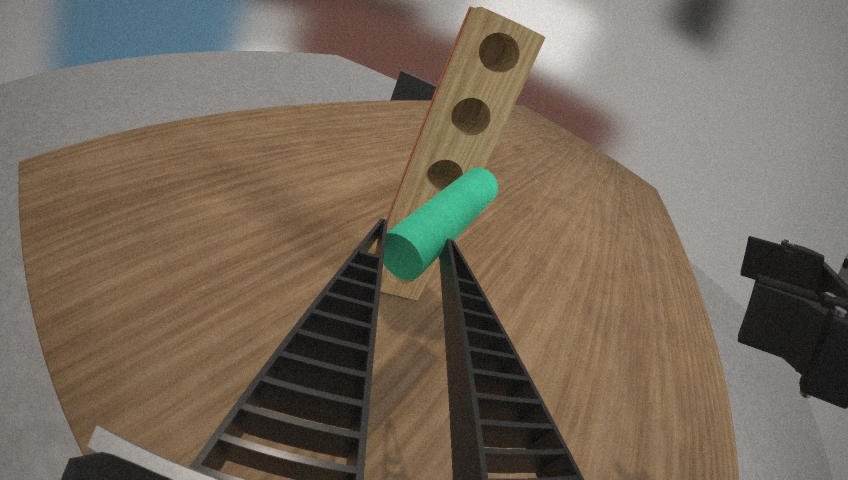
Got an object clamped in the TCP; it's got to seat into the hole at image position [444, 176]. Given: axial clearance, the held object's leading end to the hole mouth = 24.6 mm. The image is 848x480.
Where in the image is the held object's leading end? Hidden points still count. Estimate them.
(480, 185)
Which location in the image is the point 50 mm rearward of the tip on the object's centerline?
(437, 223)
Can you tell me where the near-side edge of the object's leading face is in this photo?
(477, 167)
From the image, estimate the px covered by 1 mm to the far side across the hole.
1.4
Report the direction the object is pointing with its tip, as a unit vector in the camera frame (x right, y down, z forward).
[0.54, -0.47, 0.70]
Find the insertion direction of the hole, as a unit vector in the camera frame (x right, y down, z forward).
[-0.01, -0.59, 0.81]
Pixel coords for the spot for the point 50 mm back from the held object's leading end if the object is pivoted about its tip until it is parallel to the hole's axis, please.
(498, 235)
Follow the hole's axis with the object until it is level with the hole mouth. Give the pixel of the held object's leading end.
(473, 168)
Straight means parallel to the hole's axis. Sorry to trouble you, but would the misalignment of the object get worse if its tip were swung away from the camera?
Yes
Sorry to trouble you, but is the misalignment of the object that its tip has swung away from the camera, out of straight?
Yes
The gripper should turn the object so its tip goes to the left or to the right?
So the tip goes to the left.
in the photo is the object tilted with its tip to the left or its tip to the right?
right
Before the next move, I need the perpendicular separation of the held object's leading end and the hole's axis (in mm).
19 mm
